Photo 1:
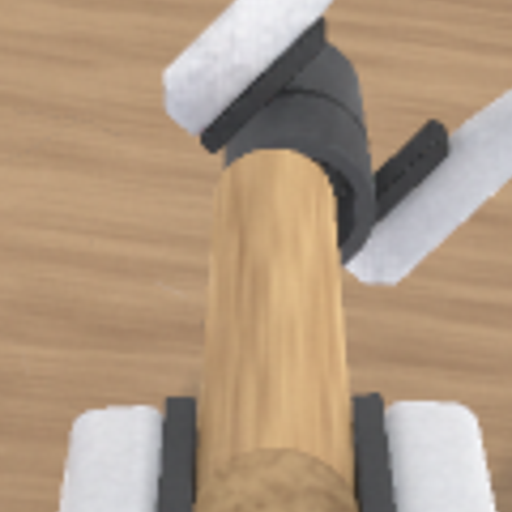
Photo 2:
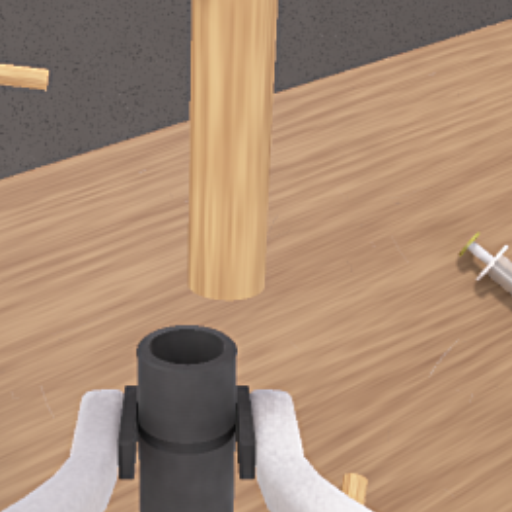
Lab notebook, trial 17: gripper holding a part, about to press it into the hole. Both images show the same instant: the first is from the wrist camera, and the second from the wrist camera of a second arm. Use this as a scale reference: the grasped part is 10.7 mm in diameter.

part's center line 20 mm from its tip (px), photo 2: [230, 143]
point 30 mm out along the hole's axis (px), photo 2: [187, 144]
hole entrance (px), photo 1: [299, 210]

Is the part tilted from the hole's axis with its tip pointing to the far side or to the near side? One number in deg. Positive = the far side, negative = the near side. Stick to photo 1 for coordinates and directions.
1
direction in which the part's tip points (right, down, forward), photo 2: [-0.01, 0.94, 0.34]
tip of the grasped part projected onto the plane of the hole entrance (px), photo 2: [224, 352]
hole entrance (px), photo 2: [186, 346]
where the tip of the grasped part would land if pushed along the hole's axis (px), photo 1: [272, 159]

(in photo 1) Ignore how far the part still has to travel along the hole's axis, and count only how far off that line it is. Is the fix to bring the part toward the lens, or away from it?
Away from the lens, 5.3 mm.

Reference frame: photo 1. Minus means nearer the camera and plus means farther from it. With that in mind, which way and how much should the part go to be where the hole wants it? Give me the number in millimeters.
+5.3 mm
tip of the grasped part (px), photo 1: [273, 204]
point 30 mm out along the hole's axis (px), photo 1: [308, 360]
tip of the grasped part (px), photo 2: [226, 283]
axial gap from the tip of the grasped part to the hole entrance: 10.6 mm

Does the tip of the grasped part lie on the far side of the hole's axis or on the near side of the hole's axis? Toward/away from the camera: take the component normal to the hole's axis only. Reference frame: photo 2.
near side

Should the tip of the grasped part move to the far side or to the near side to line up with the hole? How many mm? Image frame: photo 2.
far side, 1.9 mm

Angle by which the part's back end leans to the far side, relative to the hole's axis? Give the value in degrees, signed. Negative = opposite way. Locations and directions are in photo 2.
0
